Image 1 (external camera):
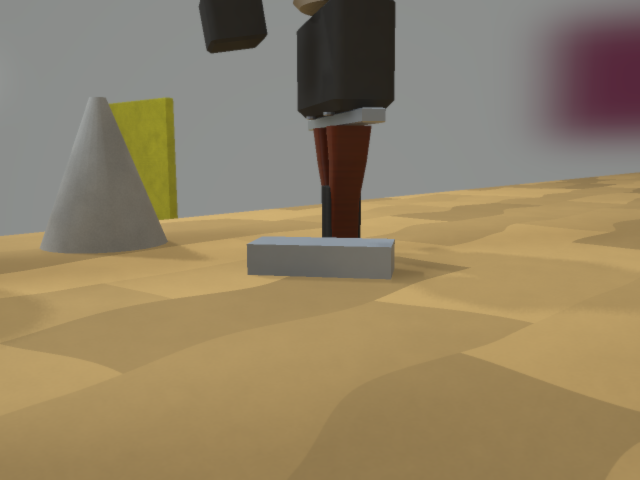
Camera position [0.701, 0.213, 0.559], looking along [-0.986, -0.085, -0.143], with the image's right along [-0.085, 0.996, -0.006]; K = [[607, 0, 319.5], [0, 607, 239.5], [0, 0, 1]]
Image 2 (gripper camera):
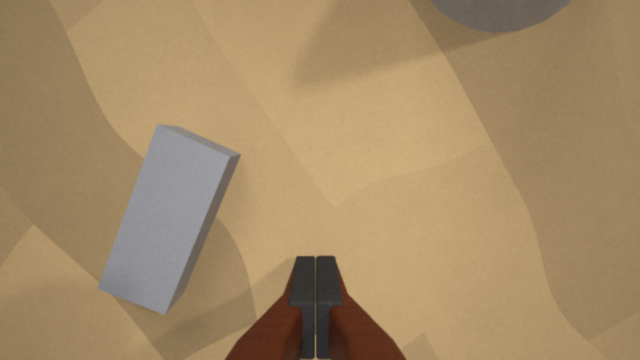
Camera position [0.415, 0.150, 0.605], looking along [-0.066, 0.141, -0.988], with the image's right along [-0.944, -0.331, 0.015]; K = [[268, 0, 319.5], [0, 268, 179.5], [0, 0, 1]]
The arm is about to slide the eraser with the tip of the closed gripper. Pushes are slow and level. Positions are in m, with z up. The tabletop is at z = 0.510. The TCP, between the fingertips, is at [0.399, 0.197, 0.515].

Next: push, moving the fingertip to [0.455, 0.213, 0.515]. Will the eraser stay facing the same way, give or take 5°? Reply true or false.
false

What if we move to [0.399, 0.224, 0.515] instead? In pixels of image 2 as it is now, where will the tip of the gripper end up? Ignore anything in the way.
[292, 339]

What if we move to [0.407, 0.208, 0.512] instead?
[287, 291]
